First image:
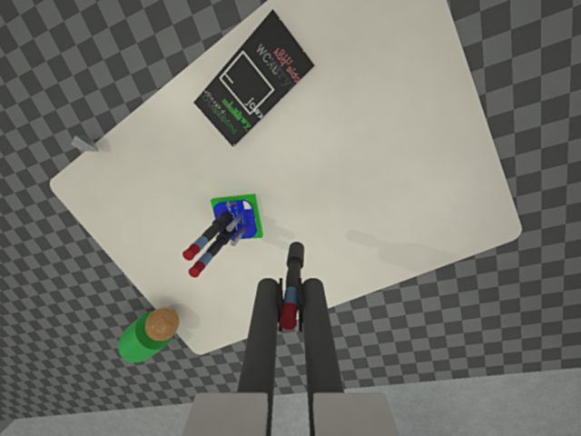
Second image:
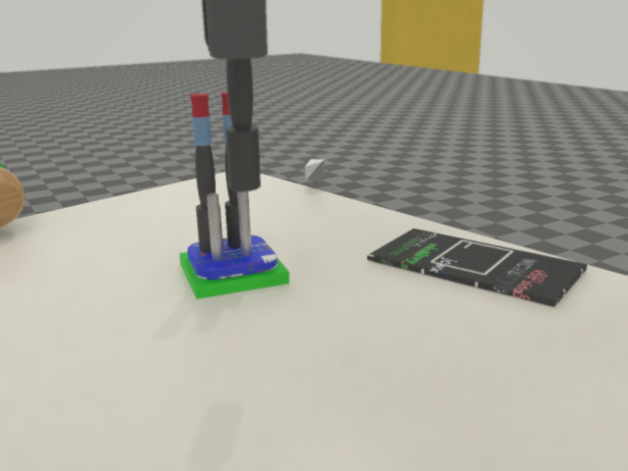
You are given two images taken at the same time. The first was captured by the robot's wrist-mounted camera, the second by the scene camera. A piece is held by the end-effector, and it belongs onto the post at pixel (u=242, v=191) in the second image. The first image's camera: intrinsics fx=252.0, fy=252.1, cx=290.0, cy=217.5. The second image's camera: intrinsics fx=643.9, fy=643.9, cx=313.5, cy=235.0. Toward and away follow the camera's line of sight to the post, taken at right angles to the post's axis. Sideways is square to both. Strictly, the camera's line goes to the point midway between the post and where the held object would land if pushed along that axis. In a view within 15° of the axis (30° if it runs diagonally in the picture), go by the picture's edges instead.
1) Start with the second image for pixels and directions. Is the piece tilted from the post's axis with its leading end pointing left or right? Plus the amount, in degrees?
0°
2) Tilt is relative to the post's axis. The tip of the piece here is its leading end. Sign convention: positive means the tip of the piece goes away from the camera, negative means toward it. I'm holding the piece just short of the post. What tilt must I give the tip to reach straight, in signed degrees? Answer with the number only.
-3
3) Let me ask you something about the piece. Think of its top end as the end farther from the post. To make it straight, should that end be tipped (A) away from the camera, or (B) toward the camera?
A
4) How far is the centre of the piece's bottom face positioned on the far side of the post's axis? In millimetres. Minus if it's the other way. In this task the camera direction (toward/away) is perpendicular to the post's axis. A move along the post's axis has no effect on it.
-62
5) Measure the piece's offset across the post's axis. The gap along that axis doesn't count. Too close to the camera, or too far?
Too close.
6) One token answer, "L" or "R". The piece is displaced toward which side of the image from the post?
R
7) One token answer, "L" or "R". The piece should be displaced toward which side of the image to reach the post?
L
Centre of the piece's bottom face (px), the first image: (296, 248)
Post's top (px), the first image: (229, 228)
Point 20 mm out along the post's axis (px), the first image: (220, 238)
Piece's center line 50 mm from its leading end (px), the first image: (292, 287)
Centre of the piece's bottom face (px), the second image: (245, 186)
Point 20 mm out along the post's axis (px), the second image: (240, 150)
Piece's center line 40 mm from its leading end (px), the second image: (239, 81)
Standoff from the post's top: 19 mm
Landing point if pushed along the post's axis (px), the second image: (247, 234)
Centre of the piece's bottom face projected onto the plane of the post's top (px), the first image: (299, 237)
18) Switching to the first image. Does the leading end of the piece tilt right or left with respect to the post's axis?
Left
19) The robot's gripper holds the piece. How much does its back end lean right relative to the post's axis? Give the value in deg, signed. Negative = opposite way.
3
